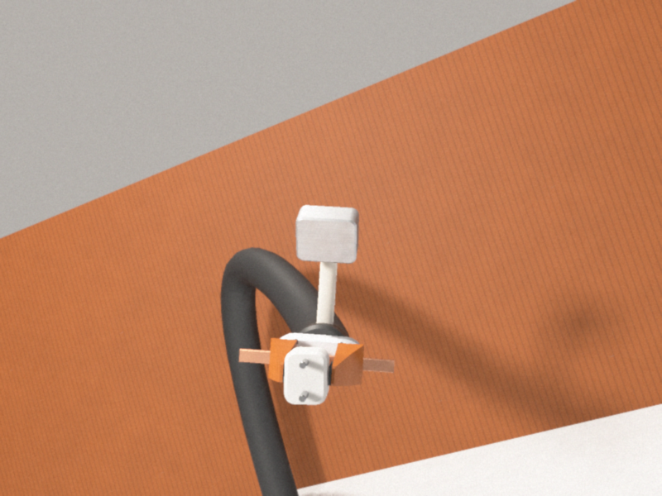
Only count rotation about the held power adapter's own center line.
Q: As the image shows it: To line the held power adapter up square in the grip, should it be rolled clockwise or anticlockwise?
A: Clockwise

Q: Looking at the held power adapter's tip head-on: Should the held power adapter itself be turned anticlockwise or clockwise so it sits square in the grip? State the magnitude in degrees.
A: 3.2 degrees clockwise

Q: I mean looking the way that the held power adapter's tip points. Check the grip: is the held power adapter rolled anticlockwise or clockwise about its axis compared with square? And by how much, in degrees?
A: 3.2 degrees clockwise

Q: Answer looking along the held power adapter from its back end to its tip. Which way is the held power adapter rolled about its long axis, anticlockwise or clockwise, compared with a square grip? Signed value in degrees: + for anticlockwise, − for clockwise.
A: -3.2

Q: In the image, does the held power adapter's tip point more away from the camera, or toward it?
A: Toward
